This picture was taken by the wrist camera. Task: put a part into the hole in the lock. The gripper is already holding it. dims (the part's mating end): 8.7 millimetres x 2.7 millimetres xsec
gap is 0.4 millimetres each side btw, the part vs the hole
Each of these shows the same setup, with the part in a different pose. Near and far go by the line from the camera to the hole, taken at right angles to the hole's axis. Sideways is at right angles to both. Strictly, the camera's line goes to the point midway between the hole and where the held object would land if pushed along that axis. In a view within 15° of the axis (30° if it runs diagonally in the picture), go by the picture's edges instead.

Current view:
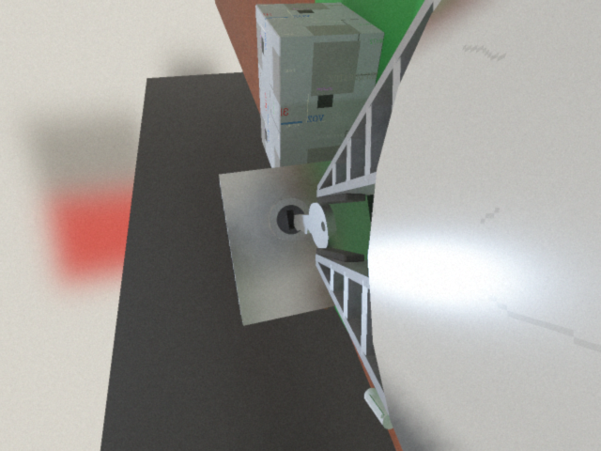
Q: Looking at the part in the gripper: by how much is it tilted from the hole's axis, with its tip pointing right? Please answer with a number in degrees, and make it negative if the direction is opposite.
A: -5
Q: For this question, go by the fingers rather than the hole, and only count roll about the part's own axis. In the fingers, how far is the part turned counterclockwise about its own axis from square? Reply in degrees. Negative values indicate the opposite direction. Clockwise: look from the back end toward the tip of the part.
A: 11
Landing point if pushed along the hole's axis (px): [295, 223]

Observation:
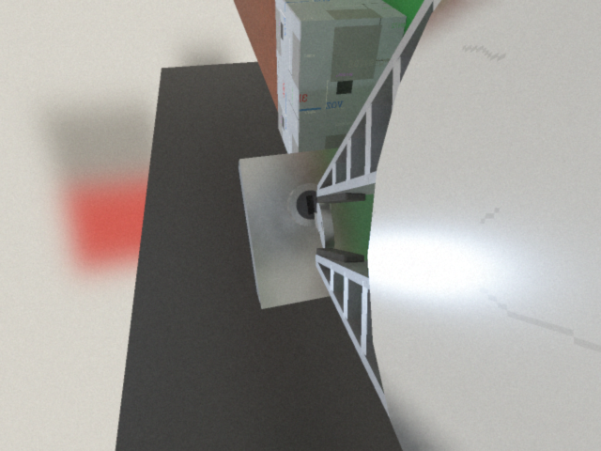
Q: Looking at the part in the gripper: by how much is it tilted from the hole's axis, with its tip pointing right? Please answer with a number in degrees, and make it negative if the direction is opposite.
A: 8
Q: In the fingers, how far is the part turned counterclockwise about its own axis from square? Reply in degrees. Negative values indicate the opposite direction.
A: 9
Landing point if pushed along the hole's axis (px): [316, 220]

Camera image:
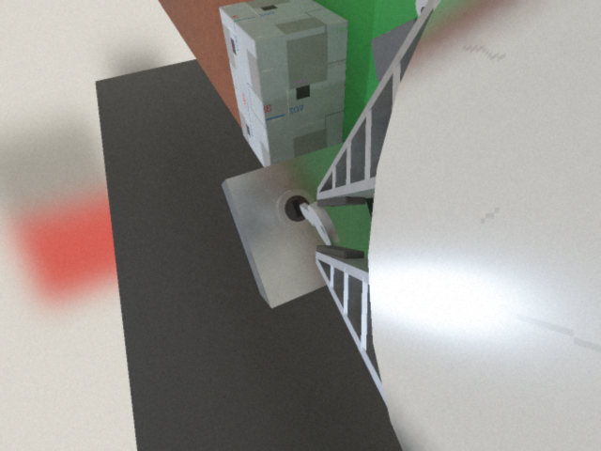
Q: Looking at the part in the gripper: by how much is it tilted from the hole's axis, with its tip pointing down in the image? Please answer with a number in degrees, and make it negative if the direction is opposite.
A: -9
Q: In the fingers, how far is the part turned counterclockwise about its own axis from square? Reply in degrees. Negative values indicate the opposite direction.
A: 29
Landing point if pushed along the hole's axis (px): [291, 211]

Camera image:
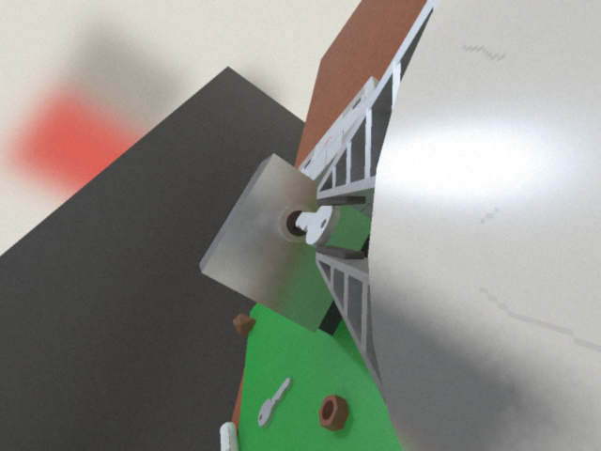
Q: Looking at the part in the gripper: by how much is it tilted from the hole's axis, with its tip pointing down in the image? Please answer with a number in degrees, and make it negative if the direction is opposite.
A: -2
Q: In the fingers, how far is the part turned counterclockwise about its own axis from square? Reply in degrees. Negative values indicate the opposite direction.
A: -25
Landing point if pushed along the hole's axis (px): [286, 220]

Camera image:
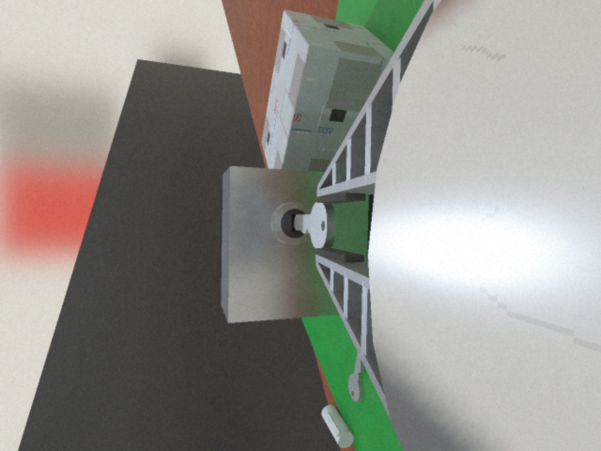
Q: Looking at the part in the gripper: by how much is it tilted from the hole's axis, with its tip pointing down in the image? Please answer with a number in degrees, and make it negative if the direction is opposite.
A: 0
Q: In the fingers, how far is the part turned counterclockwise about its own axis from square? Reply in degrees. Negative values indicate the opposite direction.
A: 0
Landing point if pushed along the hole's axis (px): [294, 223]

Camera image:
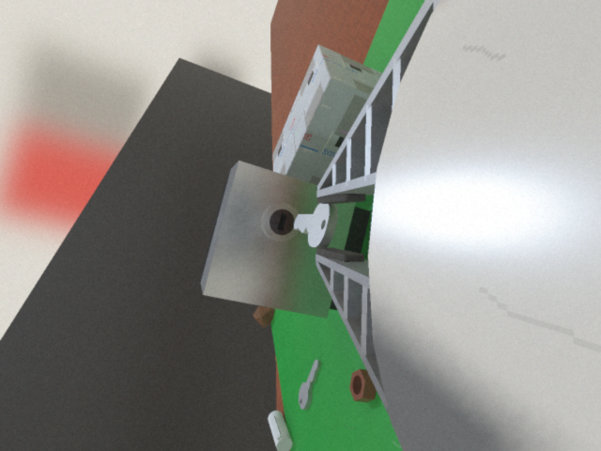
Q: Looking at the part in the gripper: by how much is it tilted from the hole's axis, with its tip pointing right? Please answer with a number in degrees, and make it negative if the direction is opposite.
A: 0
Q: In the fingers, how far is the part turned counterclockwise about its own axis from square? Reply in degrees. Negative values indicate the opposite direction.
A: -14
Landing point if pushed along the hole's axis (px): [282, 222]

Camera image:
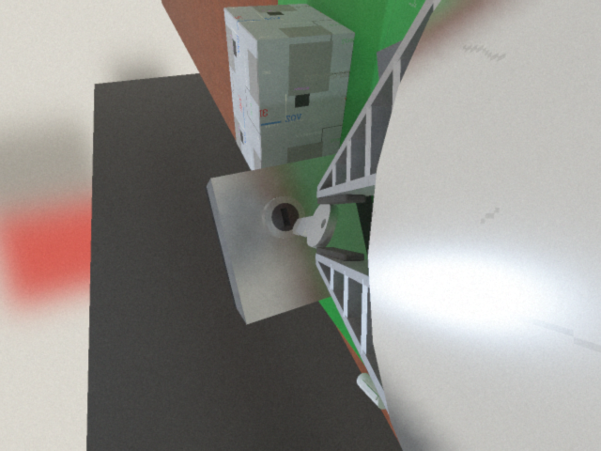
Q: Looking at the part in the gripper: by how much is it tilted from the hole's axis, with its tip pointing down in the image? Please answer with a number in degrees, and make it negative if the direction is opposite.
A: 2
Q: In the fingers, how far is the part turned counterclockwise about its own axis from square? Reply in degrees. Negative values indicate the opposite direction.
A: -18
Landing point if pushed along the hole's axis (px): [289, 228]

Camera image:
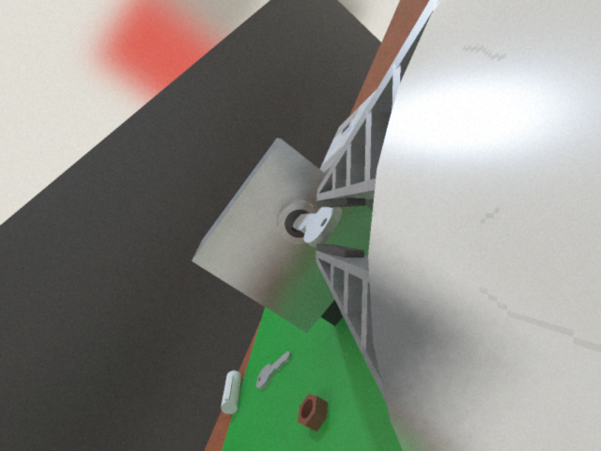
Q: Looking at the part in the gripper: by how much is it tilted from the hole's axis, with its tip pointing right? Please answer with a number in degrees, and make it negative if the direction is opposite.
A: -15
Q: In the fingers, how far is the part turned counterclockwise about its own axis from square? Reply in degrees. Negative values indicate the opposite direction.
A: -32
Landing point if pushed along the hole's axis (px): [296, 221]
